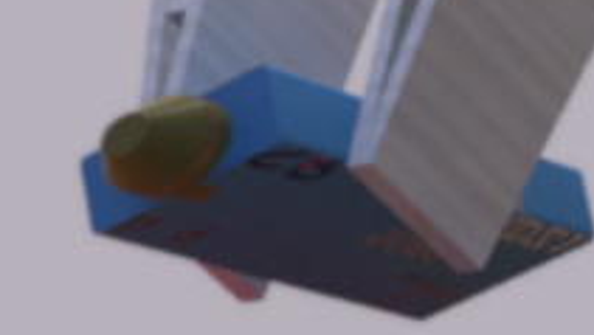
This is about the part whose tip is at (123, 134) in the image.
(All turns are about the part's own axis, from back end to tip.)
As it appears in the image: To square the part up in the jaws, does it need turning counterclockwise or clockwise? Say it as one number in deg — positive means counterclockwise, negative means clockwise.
-15
